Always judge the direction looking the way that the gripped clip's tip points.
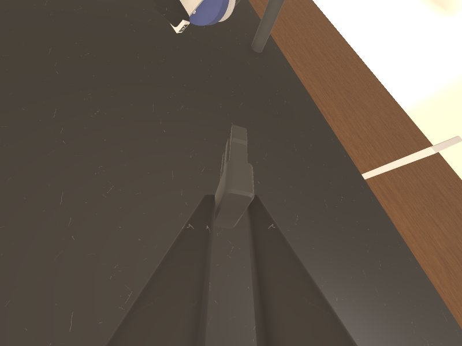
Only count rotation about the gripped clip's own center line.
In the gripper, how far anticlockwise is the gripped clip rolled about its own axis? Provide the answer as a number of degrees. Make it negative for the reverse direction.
-15.4

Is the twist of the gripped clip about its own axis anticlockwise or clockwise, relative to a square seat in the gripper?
Clockwise
